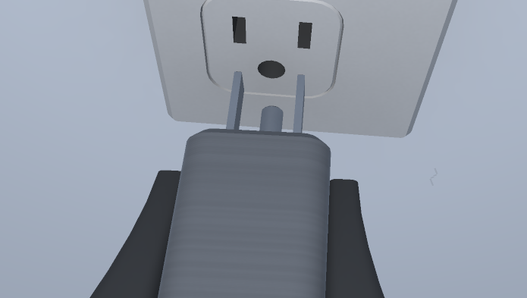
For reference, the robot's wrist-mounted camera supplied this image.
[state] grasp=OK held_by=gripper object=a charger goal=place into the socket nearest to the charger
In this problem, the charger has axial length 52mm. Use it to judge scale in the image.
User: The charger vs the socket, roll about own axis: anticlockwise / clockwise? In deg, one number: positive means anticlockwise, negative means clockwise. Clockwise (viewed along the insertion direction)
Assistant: 2.8
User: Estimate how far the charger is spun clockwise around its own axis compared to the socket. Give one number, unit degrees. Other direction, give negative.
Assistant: -2.8
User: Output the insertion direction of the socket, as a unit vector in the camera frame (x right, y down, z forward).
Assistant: [0.04, -0.81, 0.58]
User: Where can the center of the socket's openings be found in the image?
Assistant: (271, 50)
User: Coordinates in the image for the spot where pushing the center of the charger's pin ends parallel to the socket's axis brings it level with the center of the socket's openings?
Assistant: (272, 83)
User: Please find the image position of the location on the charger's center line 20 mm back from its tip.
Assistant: (262, 179)
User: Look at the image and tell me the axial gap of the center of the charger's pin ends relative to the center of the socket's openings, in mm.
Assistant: 3.1
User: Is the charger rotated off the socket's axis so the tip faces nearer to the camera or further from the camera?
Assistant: nearer
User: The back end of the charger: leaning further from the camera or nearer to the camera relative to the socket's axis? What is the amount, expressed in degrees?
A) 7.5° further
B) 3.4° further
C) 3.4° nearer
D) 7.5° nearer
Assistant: B
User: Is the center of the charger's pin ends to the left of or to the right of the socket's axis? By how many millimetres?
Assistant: 0.9 mm right
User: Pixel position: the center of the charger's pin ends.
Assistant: (271, 95)
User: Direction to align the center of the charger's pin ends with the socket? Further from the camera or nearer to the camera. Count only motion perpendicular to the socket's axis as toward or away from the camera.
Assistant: nearer
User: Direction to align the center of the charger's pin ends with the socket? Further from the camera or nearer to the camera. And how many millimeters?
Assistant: 10.6 mm nearer
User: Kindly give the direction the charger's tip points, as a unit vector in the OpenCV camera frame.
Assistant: [0.04, -0.85, 0.53]
